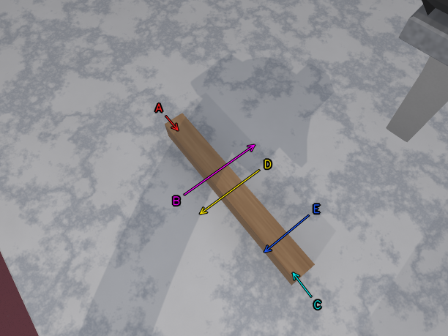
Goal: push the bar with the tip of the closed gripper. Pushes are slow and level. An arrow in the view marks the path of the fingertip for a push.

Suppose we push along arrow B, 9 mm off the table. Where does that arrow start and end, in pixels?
From [184, 194] to [254, 145]

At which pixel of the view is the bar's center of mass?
[232, 192]

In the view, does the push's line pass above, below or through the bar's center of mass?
Above it

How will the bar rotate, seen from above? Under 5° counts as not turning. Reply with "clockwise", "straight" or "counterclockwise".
clockwise
